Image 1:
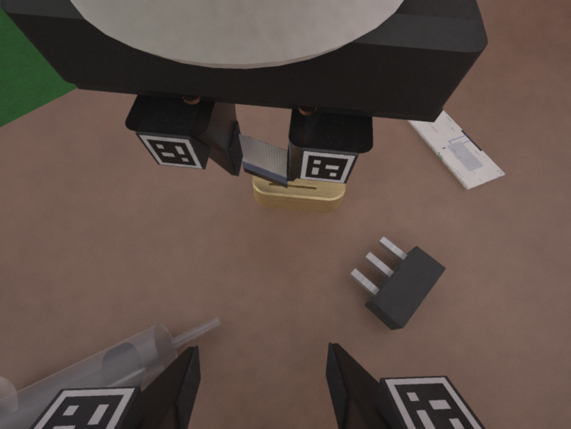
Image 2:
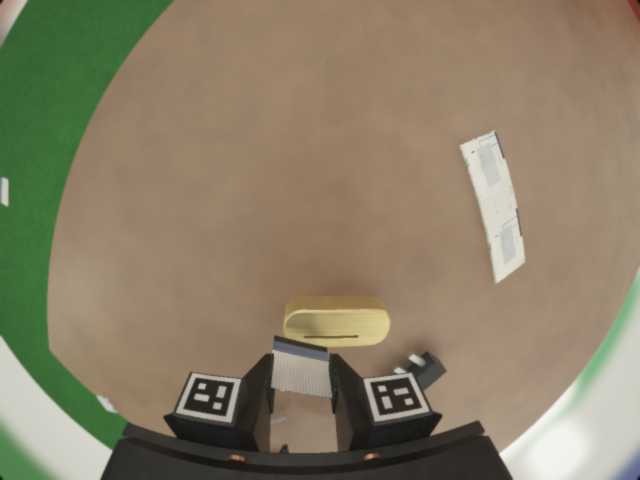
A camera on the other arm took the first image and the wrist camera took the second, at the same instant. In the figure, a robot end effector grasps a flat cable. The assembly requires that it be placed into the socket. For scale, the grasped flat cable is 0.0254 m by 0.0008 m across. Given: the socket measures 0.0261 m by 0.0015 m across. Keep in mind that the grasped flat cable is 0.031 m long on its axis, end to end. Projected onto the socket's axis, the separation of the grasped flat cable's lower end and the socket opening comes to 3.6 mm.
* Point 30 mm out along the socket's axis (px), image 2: [338, 382]
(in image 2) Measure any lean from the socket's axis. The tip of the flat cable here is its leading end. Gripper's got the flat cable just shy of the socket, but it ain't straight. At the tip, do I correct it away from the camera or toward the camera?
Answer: Away
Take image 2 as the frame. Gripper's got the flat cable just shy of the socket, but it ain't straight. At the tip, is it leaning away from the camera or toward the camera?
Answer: Toward
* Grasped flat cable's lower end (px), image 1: [265, 179]
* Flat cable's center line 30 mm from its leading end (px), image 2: [301, 392]
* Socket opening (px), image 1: [292, 185]
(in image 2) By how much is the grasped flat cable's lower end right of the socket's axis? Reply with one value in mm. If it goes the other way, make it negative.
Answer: -14.4
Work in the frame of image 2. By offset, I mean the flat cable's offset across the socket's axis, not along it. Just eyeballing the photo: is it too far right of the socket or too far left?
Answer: It's too far left.
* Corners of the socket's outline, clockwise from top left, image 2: [304, 336], [358, 335], [357, 338], [304, 339]
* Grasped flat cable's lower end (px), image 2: [300, 342]
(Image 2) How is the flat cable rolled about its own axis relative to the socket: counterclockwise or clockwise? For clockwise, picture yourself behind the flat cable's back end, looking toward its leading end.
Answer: Clockwise
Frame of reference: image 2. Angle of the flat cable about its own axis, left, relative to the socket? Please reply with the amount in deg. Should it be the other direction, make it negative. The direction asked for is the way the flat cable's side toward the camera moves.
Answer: -17
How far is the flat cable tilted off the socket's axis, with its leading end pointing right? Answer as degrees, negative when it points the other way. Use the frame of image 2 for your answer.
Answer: -1
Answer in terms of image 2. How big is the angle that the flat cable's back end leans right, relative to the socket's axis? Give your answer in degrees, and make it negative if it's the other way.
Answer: 1
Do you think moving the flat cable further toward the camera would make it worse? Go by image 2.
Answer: Yes
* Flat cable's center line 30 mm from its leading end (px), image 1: [262, 142]
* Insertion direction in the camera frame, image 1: [-0.01, 0.46, 0.89]
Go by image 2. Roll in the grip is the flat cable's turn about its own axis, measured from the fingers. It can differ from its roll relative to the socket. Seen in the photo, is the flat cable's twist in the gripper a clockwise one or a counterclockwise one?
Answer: It's a clockwise twist.
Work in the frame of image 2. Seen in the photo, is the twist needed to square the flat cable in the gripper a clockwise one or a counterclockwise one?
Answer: It's a counterclockwise twist.
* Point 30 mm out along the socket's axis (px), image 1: [294, 147]
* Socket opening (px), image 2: [331, 337]
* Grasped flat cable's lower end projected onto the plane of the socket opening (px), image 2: [301, 337]
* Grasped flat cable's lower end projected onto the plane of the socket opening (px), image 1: [266, 183]
